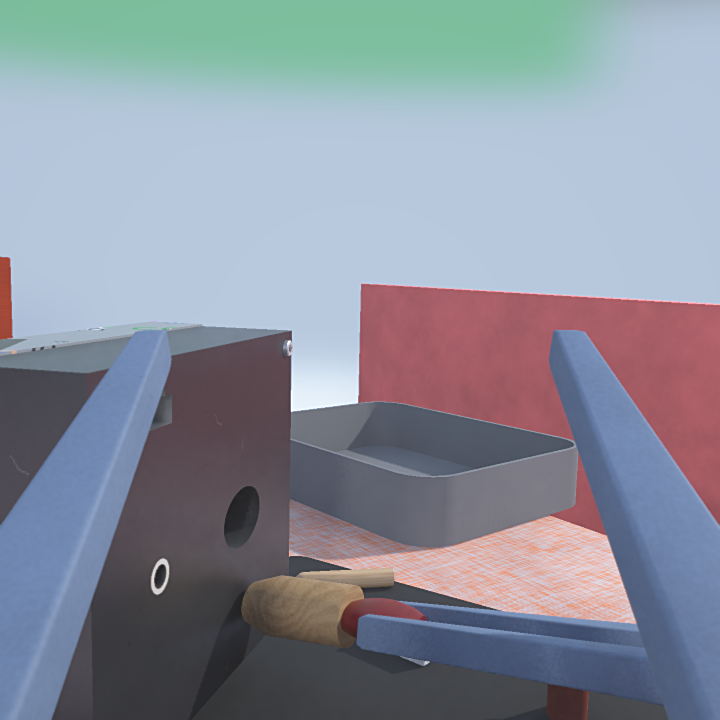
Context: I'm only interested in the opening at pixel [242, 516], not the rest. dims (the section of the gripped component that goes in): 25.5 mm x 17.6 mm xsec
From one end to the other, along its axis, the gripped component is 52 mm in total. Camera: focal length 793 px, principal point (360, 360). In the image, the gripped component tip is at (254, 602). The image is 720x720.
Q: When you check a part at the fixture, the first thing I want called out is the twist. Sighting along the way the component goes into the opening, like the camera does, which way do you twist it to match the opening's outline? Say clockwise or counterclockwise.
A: counterclockwise
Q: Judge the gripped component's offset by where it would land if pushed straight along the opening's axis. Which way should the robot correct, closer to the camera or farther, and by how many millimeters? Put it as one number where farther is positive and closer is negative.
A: -13 mm
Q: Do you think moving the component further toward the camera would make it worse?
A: No
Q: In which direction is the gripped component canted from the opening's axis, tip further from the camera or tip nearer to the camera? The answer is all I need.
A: Further
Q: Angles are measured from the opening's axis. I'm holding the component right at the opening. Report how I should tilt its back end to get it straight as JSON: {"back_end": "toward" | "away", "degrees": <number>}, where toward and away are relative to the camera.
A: {"back_end": "away", "degrees": 3}
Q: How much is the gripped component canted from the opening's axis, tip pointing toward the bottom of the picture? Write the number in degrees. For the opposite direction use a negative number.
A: 0
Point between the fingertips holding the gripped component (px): (373, 622)
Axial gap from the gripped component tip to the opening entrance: 3 mm
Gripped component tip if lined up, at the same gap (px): (251, 517)
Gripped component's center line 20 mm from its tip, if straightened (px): (316, 611)
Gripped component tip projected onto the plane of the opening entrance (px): (246, 600)
